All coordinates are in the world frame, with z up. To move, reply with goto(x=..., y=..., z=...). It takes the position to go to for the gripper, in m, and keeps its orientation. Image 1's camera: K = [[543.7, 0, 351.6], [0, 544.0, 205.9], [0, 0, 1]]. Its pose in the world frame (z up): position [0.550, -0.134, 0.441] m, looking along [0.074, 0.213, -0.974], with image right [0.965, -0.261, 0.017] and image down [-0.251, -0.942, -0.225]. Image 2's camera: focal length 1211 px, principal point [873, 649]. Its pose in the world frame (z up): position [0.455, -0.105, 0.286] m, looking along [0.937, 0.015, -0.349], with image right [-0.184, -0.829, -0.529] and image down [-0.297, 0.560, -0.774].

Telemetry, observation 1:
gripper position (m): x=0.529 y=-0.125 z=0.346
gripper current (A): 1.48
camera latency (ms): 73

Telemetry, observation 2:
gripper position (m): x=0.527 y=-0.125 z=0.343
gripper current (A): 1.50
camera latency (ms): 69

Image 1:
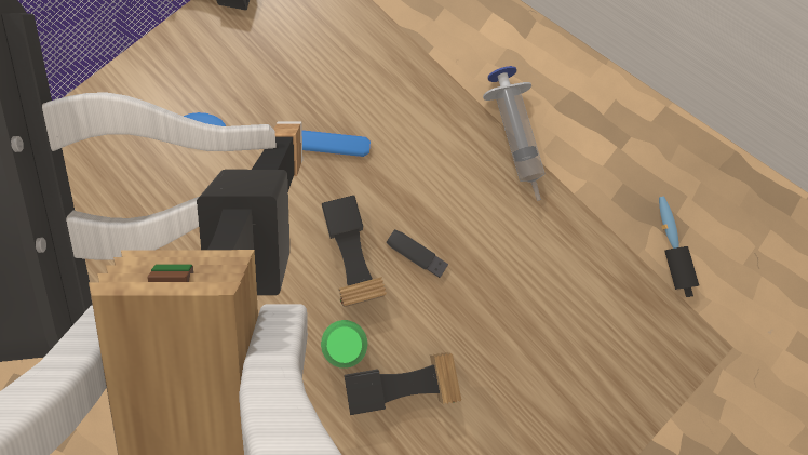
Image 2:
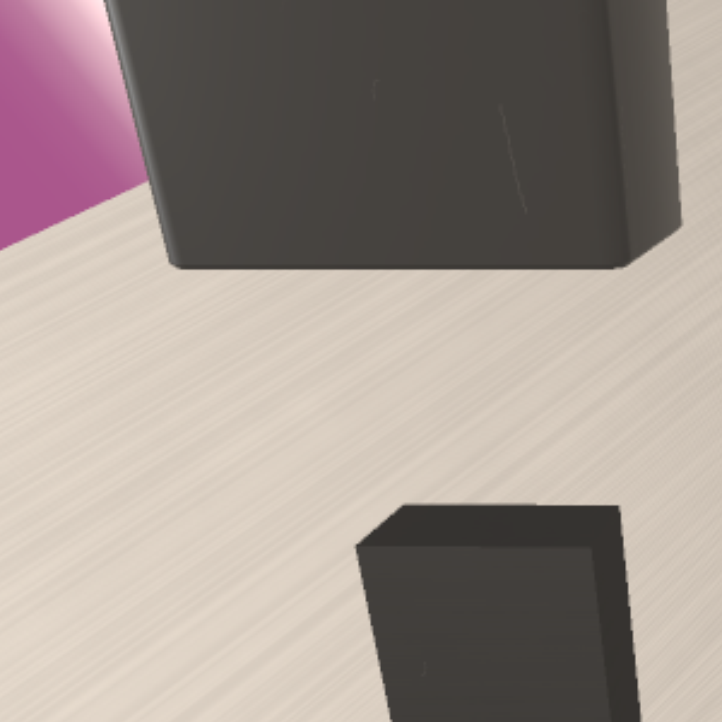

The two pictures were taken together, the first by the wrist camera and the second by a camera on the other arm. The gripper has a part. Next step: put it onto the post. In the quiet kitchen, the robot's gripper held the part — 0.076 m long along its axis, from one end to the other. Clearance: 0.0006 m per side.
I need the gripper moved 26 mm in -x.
goto(x=0.501, y=-0.125, z=0.343)

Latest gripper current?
1.50 A

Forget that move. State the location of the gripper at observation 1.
x=0.529 y=-0.125 z=0.346
